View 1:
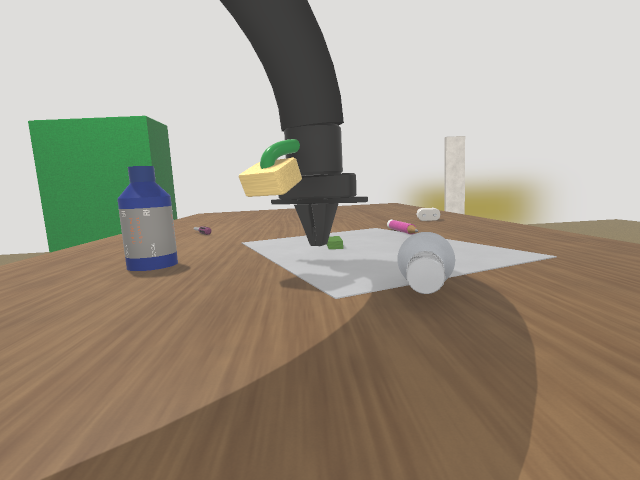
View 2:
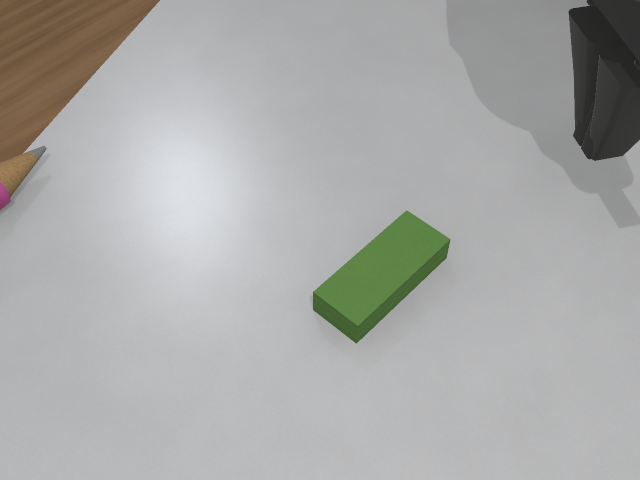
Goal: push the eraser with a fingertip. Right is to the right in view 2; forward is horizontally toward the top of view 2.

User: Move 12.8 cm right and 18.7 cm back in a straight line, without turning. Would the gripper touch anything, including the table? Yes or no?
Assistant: Yes
